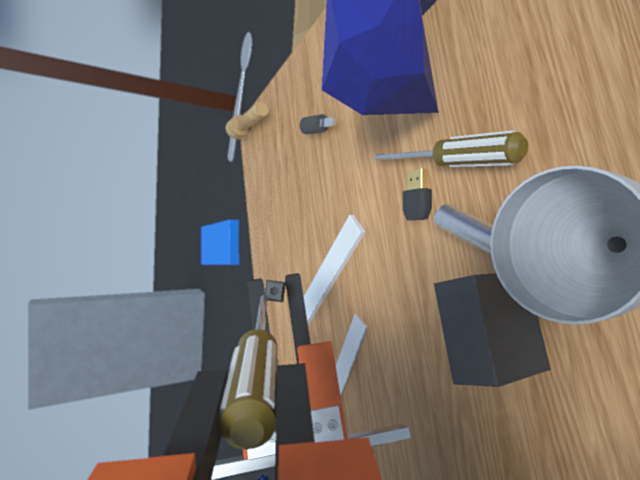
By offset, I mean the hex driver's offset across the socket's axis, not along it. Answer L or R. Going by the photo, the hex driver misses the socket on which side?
L
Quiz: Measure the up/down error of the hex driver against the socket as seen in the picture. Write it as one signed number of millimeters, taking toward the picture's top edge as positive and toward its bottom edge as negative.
-3.5 mm
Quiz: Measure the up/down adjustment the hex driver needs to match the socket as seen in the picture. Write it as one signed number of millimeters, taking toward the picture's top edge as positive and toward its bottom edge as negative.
+3.5 mm
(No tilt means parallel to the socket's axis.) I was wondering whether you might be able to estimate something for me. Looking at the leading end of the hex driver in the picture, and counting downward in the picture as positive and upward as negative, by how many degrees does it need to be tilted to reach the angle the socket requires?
+17°
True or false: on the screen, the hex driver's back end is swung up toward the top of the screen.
False
